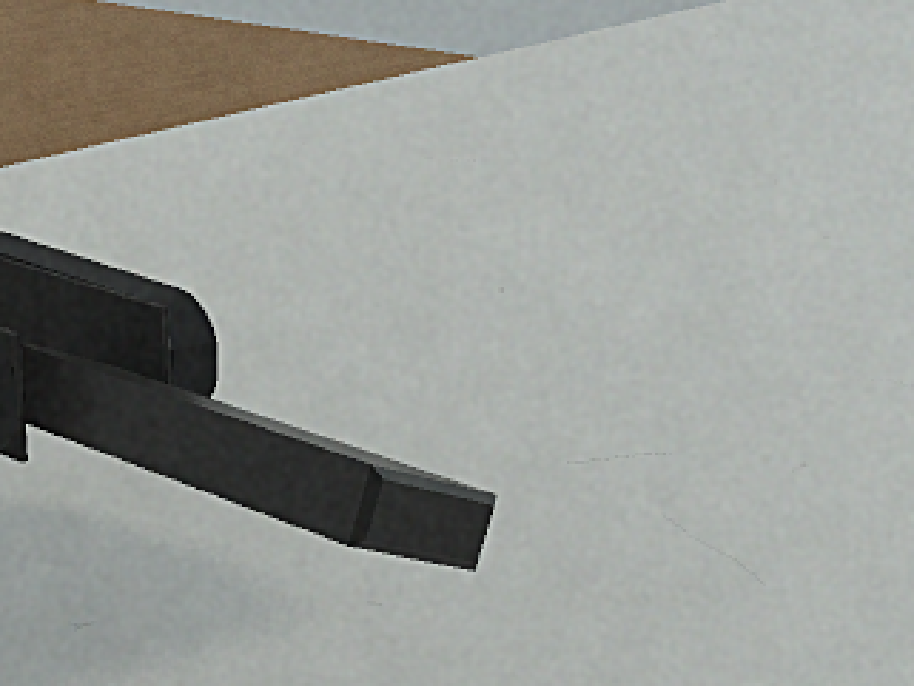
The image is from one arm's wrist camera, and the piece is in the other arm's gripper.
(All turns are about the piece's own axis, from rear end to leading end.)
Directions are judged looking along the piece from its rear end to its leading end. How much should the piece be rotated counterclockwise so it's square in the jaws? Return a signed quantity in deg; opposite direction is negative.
-22
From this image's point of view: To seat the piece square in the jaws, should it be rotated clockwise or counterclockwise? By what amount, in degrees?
22° counterclockwise
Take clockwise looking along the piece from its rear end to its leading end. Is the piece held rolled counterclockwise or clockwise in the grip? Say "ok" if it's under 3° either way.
Counterclockwise
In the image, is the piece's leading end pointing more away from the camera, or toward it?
Toward
